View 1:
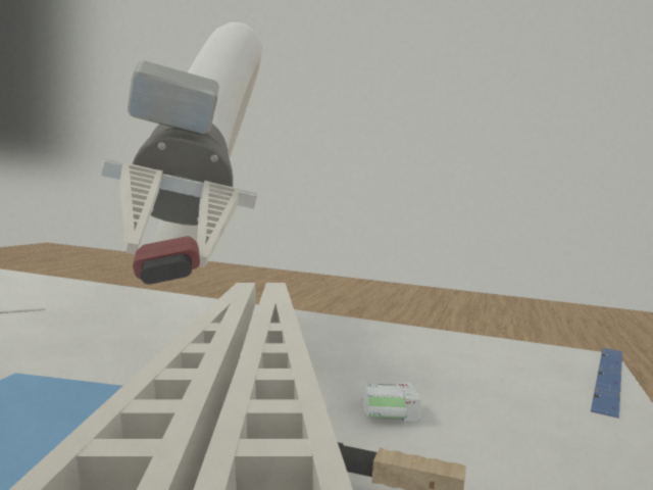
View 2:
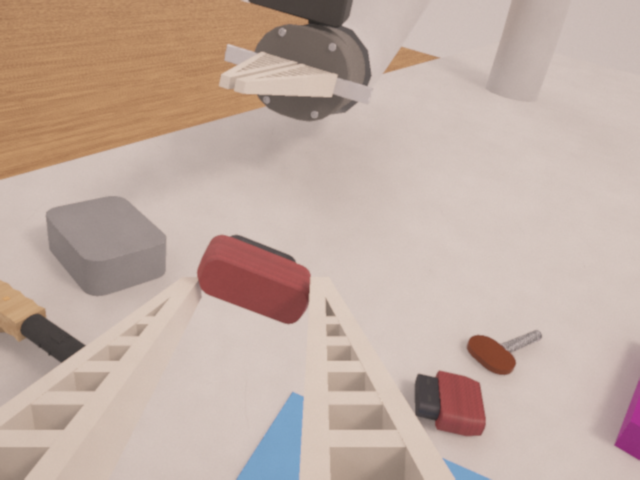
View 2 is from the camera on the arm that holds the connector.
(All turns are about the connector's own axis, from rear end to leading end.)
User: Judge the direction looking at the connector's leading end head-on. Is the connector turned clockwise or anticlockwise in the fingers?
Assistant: Anticlockwise

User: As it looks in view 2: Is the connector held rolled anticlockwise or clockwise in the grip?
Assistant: Clockwise

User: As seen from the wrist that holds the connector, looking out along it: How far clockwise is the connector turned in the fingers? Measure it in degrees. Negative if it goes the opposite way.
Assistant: 24
